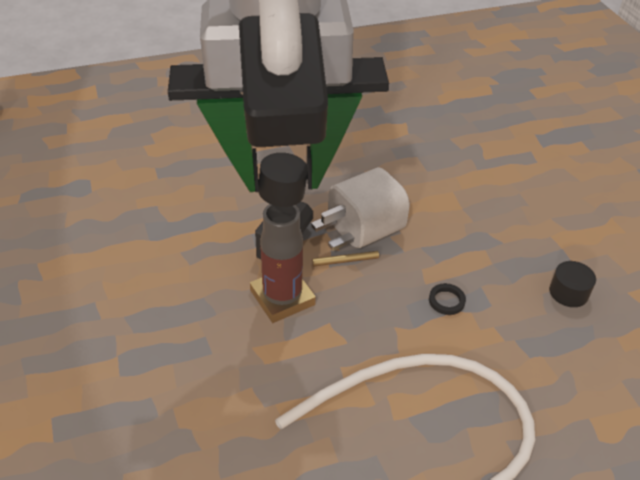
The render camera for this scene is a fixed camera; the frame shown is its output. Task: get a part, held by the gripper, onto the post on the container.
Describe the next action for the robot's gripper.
Tilt the part's tail end 6° to the left, pivoting on its lower end. Shift the part 3.8 mm further from the camera. Then slide it straight on.
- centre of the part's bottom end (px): (281, 191)
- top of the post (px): (281, 213)
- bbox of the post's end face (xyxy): [263, 201, 299, 225]
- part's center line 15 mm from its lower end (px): (283, 171)
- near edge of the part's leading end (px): (281, 207)
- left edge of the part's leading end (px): (257, 190)
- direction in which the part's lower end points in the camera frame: [-0.13, 0.72, 0.69]
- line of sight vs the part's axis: 50°
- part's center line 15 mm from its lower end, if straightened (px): (281, 171)
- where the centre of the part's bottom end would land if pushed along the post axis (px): (281, 217)
